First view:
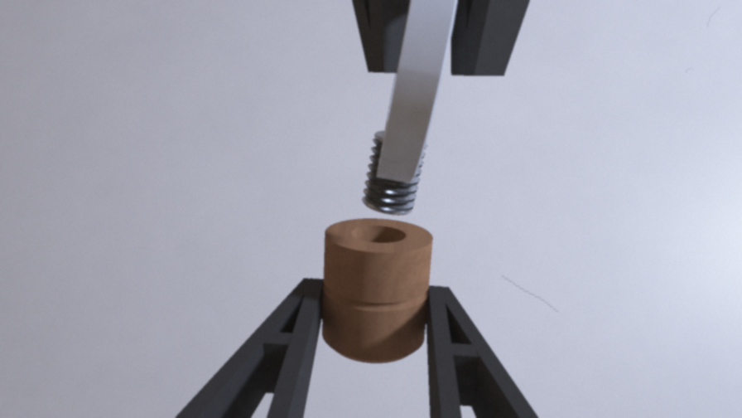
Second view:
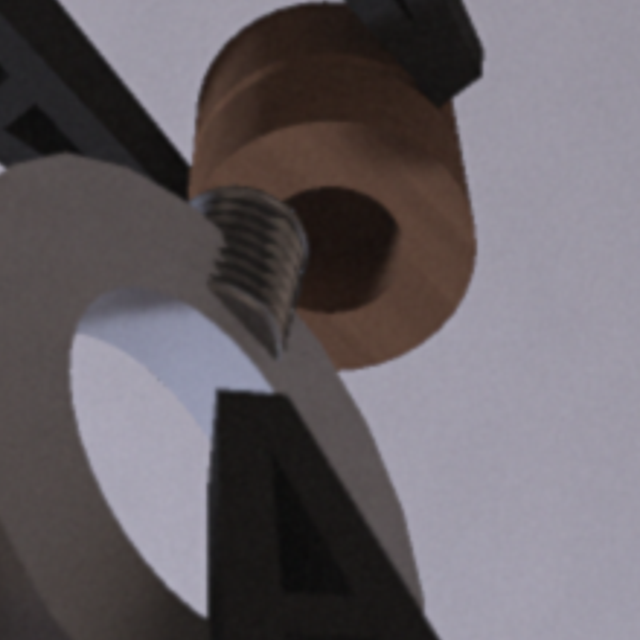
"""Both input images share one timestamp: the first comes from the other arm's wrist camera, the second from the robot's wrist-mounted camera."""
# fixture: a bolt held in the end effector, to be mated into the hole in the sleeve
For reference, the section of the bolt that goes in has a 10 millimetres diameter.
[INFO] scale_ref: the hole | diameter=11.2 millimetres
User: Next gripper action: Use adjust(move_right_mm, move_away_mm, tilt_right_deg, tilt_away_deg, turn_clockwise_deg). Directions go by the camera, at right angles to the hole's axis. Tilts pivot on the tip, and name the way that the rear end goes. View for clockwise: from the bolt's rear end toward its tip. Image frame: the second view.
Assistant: adjust(6.5, 5.7, 8, -2, 0)
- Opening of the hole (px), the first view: [378, 233]
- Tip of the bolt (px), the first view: [387, 205]
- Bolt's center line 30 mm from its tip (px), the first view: [420, 38]
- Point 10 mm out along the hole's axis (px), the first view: [381, 185]
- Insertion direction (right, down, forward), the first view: [-0.05, 0.96, 0.27]
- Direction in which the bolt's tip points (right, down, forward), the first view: [-0.18, 0.93, 0.33]
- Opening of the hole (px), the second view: [329, 251]
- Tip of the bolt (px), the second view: [240, 241]
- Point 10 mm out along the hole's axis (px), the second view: [332, 322]
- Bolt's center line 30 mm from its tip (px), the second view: [157, 516]
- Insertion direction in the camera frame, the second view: [0.08, -0.45, 0.89]
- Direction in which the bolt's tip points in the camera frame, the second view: [0.22, -0.48, 0.85]
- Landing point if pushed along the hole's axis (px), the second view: [242, 185]
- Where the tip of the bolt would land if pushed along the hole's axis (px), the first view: [384, 248]

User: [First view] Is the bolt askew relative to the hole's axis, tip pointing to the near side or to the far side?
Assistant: Far side

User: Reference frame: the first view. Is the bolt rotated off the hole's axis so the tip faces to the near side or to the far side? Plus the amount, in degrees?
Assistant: Far side, 4°
